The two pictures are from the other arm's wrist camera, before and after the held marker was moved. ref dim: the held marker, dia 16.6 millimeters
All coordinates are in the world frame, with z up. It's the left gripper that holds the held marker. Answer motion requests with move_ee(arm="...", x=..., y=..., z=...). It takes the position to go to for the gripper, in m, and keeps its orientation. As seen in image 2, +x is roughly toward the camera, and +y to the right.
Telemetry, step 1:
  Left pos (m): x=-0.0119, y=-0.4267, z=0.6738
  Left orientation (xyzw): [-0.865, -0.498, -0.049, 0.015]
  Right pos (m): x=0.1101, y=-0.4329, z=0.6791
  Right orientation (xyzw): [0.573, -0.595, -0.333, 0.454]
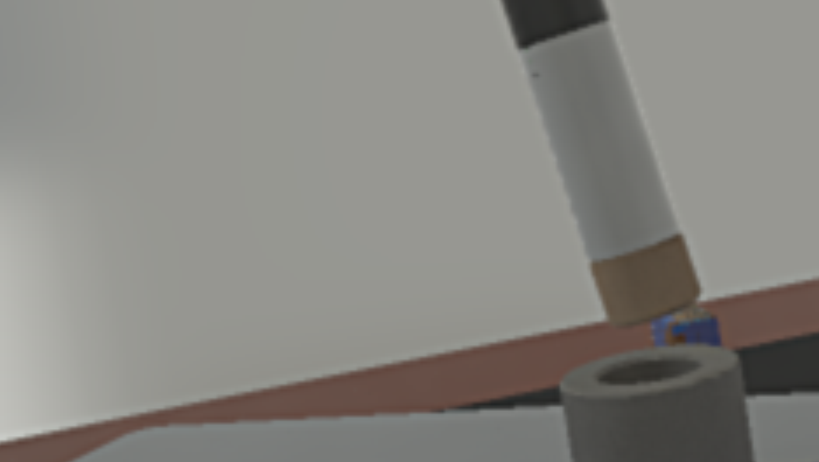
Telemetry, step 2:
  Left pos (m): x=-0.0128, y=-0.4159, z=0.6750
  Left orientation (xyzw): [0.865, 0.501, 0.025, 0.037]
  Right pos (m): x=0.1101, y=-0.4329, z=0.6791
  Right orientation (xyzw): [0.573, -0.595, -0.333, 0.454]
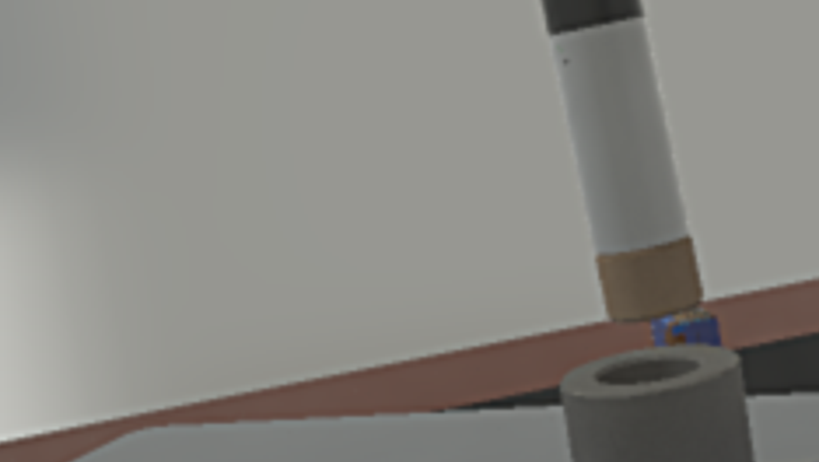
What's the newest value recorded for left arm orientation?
[0.865, 0.501, 0.025, 0.037]
